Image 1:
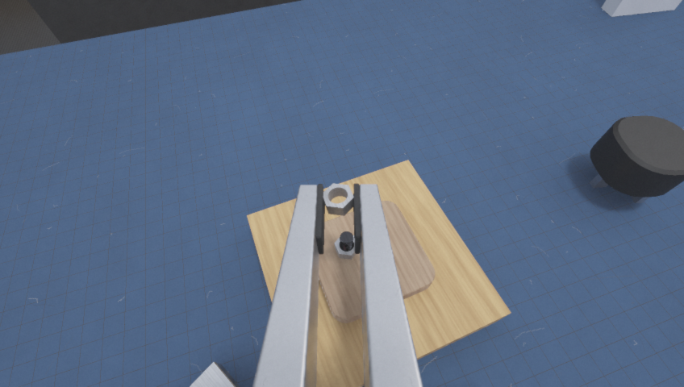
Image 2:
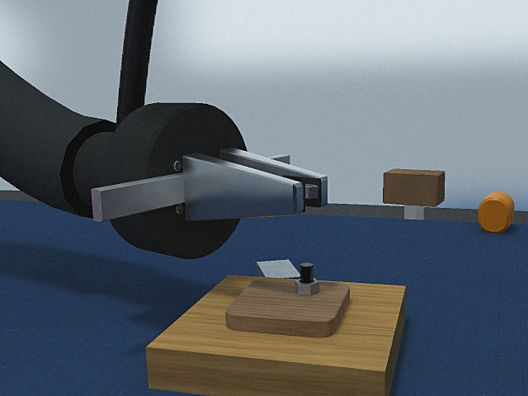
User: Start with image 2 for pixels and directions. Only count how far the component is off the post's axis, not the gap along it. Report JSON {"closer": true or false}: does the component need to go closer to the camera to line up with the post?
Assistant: {"closer": true}

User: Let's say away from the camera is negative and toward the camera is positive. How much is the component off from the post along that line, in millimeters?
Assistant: -3 mm

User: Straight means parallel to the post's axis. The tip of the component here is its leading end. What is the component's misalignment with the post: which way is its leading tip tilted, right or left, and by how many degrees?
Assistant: Left, 6 degrees
